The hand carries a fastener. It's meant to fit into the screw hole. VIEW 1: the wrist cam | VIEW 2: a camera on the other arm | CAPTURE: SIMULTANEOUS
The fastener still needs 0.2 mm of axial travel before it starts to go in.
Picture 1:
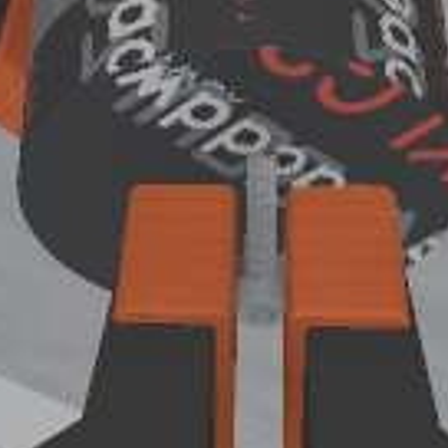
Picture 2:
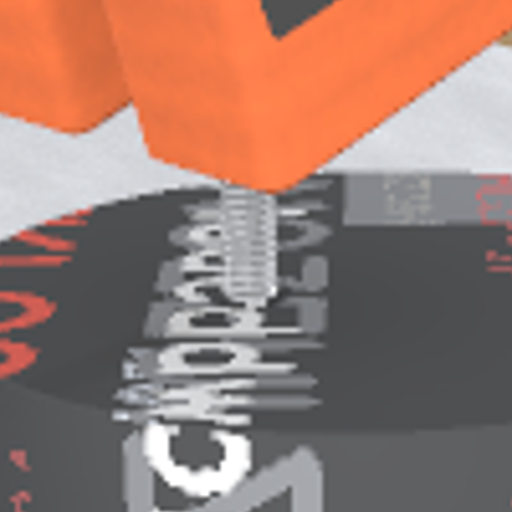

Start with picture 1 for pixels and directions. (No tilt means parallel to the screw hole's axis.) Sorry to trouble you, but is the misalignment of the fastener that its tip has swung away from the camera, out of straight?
Yes
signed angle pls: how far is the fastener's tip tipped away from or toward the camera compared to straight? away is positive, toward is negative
+2°
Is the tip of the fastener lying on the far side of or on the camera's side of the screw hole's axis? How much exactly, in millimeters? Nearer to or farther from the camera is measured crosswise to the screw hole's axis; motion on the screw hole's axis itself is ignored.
0.0 mm
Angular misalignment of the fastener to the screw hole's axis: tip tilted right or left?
right
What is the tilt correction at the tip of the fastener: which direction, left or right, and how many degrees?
Left, 2°
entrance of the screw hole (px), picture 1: [264, 162]
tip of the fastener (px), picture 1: [261, 164]
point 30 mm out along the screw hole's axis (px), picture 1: [272, 427]
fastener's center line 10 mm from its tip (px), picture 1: [261, 243]
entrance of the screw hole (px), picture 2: [247, 296]
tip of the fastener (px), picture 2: [250, 293]
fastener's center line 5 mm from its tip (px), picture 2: [247, 202]
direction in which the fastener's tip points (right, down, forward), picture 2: [0.06, 0.87, 0.49]
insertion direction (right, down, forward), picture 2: [0.05, 0.89, 0.45]
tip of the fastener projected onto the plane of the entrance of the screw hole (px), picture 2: [250, 296]
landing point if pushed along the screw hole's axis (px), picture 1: [261, 162]
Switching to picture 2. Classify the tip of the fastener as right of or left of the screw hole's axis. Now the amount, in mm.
0.1 mm right
